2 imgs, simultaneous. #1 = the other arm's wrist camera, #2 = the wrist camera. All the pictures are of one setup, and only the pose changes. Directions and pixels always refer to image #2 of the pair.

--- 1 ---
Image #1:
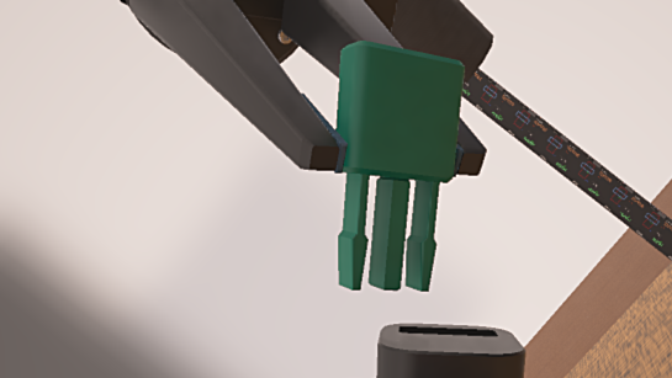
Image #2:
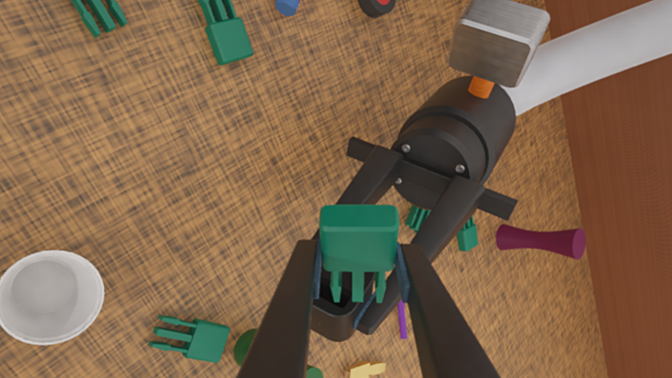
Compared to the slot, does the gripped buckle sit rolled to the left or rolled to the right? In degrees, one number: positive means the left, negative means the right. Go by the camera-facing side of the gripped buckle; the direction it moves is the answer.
-29

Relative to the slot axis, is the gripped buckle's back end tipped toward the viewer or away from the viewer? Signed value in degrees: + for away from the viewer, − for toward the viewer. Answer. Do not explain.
+2

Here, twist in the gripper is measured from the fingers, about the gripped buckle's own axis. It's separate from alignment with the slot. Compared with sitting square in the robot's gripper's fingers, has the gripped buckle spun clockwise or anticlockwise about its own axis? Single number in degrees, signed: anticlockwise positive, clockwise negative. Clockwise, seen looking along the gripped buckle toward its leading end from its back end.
0

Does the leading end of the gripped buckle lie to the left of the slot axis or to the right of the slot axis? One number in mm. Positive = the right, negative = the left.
+12.1

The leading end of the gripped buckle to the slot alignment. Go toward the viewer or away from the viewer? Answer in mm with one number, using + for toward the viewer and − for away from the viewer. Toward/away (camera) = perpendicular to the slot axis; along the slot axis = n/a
-6.0
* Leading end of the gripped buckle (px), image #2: (357, 293)
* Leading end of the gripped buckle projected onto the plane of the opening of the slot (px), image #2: (356, 304)

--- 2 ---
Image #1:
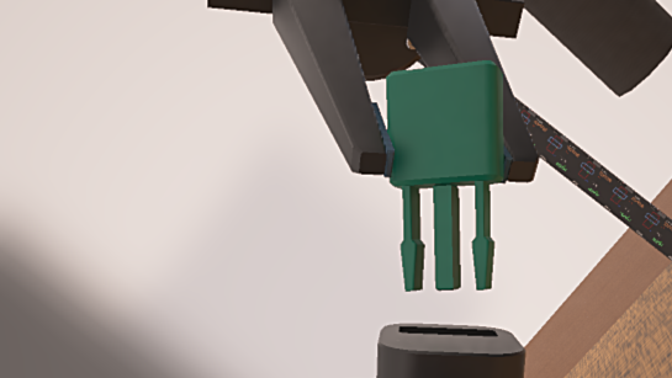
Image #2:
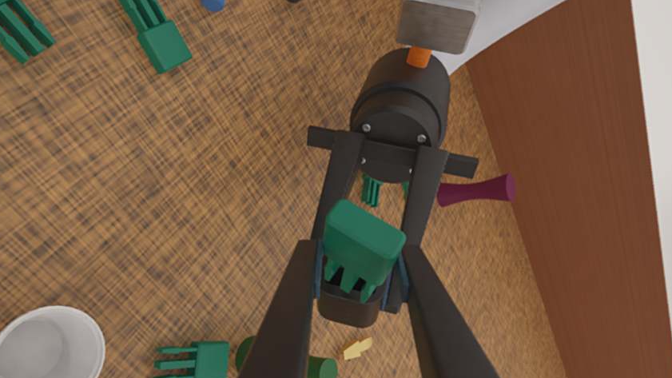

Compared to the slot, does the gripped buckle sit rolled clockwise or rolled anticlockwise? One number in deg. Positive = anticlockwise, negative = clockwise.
-18

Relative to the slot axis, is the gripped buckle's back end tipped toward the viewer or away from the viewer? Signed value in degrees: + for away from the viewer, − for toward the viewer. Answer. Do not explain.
-5

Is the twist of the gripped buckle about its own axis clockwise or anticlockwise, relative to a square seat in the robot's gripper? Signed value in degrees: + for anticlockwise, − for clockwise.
-31

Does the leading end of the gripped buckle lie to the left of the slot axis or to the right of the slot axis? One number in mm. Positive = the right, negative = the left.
-0.8

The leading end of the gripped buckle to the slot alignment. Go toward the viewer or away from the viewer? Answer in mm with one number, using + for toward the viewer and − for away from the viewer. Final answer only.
-5.9
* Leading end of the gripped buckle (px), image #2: (349, 283)
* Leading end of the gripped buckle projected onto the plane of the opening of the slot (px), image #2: (347, 292)

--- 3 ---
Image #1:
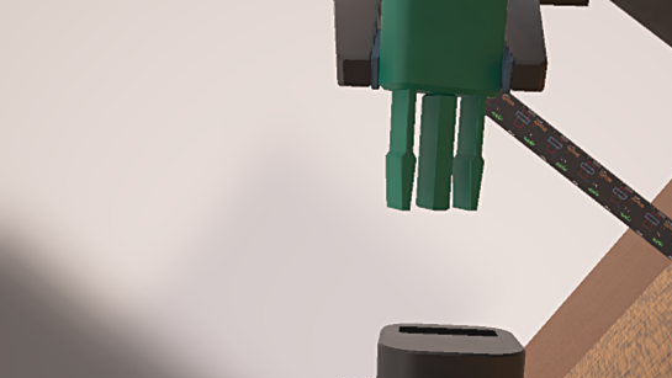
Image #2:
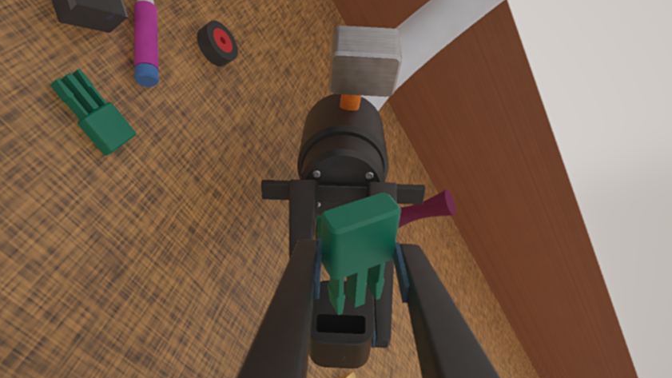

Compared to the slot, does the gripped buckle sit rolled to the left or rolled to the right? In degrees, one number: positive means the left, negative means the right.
-27

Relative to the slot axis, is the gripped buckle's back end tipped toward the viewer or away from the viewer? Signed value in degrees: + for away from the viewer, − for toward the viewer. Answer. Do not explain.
+5

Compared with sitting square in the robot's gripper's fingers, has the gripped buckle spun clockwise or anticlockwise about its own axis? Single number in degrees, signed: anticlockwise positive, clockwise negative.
+27

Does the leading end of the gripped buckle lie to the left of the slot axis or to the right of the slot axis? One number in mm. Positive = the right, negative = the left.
+4.5

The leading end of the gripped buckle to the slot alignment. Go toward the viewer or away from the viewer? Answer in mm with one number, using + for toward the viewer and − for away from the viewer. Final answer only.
-1.9
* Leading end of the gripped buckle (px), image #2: (354, 298)
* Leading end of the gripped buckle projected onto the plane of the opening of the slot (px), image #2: (351, 329)

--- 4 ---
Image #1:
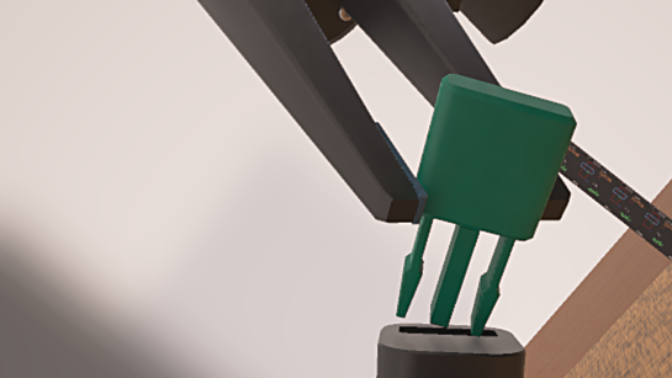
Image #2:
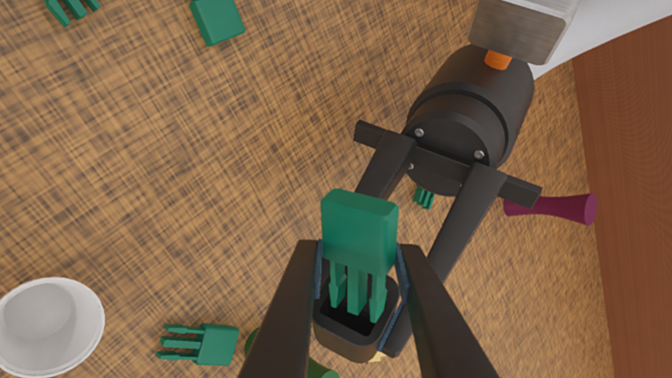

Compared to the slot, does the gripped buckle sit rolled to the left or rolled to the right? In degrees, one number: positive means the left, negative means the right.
0

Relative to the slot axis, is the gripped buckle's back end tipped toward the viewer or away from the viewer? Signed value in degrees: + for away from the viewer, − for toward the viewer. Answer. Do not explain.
+25

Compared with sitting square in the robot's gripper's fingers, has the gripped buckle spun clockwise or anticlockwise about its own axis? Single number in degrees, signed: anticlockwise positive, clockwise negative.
-28

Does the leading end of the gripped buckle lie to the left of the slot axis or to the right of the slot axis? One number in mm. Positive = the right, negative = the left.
+3.1

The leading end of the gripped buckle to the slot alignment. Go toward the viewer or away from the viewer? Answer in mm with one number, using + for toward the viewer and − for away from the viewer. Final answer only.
+1.8
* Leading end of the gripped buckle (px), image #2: (357, 307)
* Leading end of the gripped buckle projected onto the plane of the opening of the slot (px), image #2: (356, 310)

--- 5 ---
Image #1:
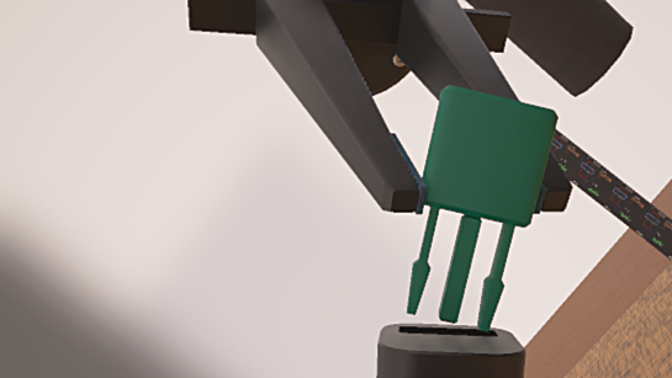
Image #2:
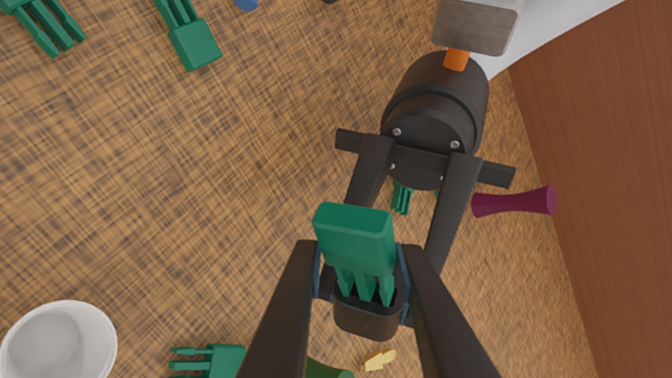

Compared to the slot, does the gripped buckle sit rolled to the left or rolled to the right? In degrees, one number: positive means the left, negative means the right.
+1

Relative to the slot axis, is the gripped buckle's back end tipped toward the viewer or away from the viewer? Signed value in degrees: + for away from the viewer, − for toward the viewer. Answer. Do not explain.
+2

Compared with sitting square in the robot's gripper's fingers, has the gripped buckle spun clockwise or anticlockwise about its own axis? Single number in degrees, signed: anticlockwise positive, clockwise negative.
-19

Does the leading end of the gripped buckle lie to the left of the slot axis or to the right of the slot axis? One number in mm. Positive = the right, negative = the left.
-0.2

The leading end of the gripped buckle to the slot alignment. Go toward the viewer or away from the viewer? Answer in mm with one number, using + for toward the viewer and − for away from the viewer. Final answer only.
-2.2
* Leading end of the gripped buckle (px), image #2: (368, 292)
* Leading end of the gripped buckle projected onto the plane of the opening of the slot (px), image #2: (368, 295)

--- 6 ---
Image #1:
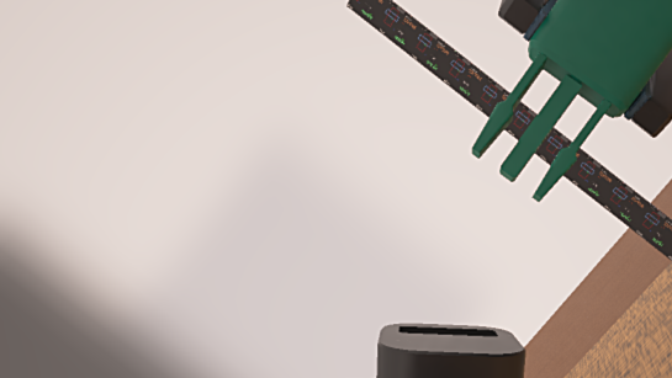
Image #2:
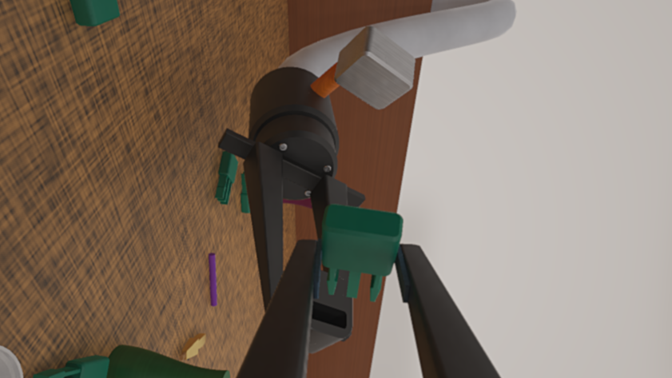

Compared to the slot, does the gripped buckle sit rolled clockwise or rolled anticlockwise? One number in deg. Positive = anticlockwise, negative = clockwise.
-7

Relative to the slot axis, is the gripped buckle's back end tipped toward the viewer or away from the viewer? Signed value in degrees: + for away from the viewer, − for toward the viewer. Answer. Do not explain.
-27

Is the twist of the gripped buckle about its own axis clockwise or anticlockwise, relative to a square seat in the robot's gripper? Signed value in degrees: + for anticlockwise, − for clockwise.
-7

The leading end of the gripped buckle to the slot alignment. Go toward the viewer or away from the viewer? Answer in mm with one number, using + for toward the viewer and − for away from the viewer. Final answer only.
-10.6
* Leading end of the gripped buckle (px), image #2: (352, 289)
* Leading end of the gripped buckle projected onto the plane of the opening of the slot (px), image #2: (307, 317)
